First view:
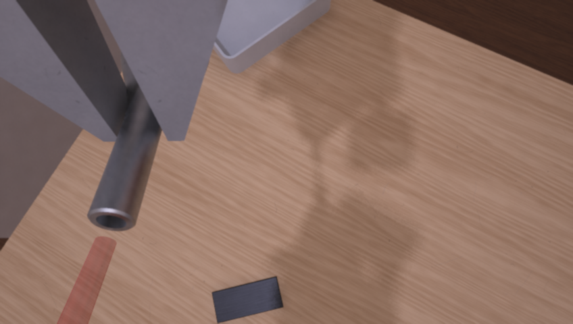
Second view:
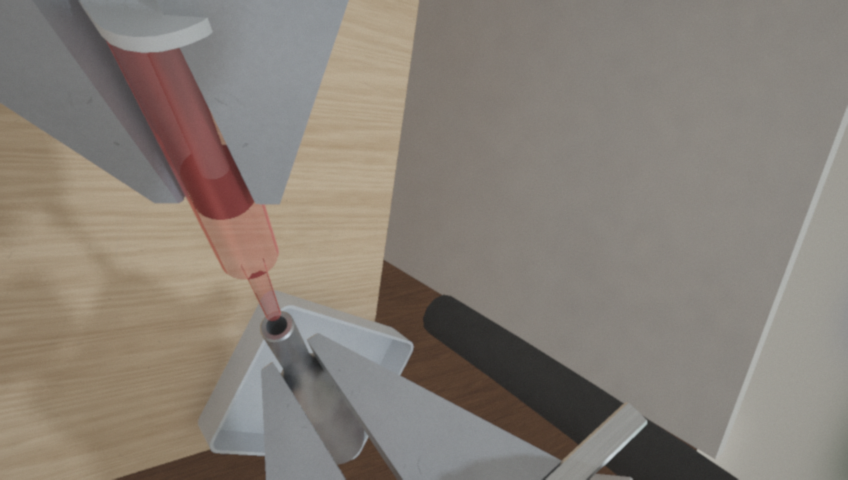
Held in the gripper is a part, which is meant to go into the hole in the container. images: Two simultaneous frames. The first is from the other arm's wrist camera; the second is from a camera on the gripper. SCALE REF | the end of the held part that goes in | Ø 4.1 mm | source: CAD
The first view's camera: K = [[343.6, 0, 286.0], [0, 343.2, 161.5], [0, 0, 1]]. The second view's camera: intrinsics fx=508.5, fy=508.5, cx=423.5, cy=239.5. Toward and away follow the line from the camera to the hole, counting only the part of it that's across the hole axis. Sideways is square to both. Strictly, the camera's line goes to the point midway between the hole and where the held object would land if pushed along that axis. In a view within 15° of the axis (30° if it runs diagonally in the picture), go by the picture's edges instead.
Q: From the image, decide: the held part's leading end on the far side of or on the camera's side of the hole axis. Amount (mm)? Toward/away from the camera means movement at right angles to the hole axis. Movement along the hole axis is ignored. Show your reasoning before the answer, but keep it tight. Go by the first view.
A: The first view: tip at [106, 241], hole at [111, 221]
The second view: tip at [273, 313], hole at [276, 325]
Let g be the gap along the axis, d the offset away from the first view's camera, and s the offset to the right in the first view
s ≈ 0.1 mm
In the first view it looks 3.1 mm out along the axis: 0.9 g + 0.43 d = 3.1
In the second view it looks 2.5 mm out along the axis: 0.47 g + 0.8 d + 0.38 s = 2.5
Solving: g = 2.7 mm, d = 1.5 mm
Final answer: far side, 1.5 mm
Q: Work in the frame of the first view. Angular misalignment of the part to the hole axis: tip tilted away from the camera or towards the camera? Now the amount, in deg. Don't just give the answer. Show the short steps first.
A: Tip at [106, 241]
10 mm back along its center line: [80, 304]
If it were straight, that would be at [84, 305]
The difference has a component of 0.1 px towards the camera
At about 1.92 px/mm, that's 0.1 / 1.92 = 0.1 mm
Its back end leans asin(0.1 / 10) = 1° that way, so its tip points away from the camera
Final answer: away, 1°
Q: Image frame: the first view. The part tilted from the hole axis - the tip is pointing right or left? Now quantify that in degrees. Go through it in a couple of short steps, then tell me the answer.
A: Tip at [106, 241]
10 mm back along its center line: [80, 304]
If it were straight, that would be at [84, 305]
The difference has a component of 4.5 px left
At about 7.74 px/mm, that's 4.5 / 7.74 = 0.6 mm
Its back end leans asin(0.6 / 10) = 3° that way, so its tip points right
Final answer: right, 3°
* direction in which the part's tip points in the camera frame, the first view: [0.03, -0.76, 0.64]
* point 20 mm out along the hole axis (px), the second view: [251, 280]
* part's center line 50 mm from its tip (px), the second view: [207, 151]
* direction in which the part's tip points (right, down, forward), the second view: [-0.07, 0.55, 0.83]
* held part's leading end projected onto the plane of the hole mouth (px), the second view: [276, 319]
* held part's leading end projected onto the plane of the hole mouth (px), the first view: [111, 225]
